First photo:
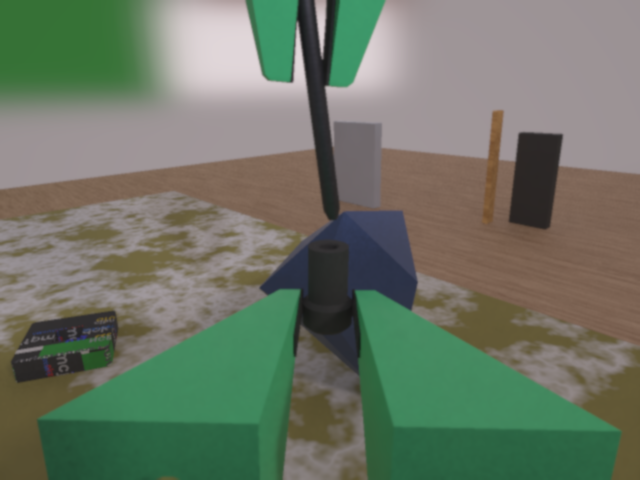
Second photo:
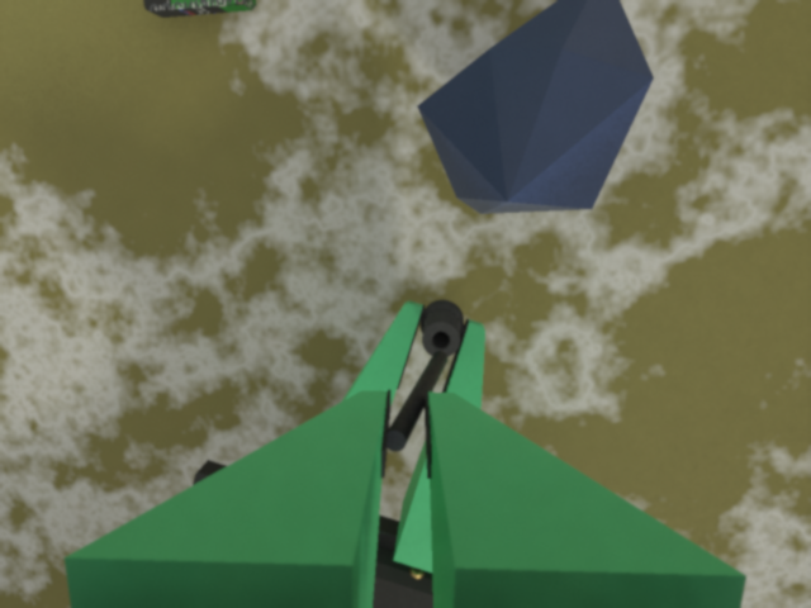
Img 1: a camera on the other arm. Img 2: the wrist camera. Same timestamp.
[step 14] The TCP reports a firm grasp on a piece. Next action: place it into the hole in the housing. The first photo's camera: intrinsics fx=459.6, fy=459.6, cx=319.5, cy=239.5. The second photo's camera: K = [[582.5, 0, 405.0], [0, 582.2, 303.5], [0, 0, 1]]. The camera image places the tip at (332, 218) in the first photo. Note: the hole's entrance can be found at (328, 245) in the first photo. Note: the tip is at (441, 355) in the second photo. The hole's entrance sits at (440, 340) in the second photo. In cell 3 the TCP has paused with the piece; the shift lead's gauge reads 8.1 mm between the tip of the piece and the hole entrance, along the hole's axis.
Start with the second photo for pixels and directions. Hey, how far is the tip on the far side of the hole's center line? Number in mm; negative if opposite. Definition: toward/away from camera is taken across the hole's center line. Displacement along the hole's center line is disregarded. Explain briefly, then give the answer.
The second photo: tip at (441, 355), hole at (440, 340)
The first photo: tip at (332, 218), hole at (328, 245)
Let g be the gap along the axis, d the offset away from the second photo's camera, and s the offset to the right in the second photo
s ≈ 0.6 mm
In the second photo it looks 4.3 mm out along the axis: 0.3 g + 0.96 d - 0.01 s = 4.3
In the first photo it looks 7.1 mm out along the axis: 0.95 g - 0.31 d + 0.07 s = 7.1
Solving: g = 8.1 mm, d = 2.0 mm
Answer: 2.0
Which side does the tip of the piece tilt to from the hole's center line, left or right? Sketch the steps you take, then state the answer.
Tip at (441, 355)
50 mm back along its center line: (399, 432)
If it were straight, that would be at (435, 435)
The difference has a component of 36.6 px left
At about 4.98 px/mm, that's 36.6 / 4.98 = 7.3 mm
Its tail end leans asin(7.3 / 50) = 8° that way, so its tip points right
Answer: right
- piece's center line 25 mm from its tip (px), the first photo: (320, 121)
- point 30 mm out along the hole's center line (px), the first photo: (330, 133)
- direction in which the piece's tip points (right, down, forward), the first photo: [0.13, 0.93, 0.34]
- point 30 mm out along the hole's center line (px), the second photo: (437, 376)
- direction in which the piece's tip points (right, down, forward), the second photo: [0.23, -0.23, 0.95]
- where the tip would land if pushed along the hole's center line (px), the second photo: (442, 346)
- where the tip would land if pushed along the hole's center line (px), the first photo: (332, 248)
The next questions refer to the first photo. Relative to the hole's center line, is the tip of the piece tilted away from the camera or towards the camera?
away
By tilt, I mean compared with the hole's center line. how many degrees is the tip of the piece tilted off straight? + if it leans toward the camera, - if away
-2°
